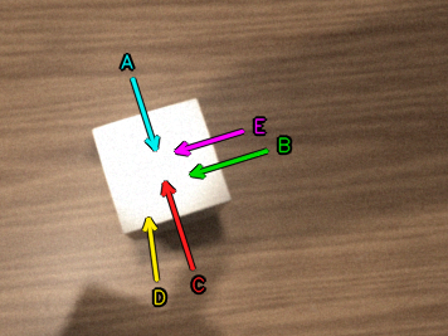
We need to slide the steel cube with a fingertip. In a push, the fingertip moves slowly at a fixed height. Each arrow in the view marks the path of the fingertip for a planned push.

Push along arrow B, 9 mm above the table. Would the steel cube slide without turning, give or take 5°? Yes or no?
Yes
